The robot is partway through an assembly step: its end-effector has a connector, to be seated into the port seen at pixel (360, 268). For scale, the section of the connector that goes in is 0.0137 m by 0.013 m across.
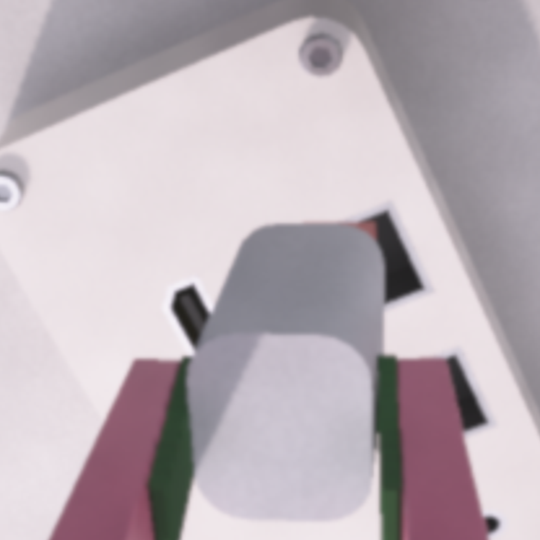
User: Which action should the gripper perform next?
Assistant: Swing the connector's rear end 3.9° right and 5.8° to the far side, pivoting on its leading end. Twist it 22.6° counterclockwise, as seen from its rear end. Shift the connector 5.4 mm right and 12.6 mm to the far side. Then push it straight in.
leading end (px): (318, 273)
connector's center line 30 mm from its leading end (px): (291, 386)
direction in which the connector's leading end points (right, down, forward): [0.05, -0.20, 0.98]
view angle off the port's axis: 26.7°
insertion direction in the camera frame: [-0.01, -0.30, 0.95]
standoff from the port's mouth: 26.3 mm
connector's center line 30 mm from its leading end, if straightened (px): (313, 413)
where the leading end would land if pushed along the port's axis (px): (321, 186)
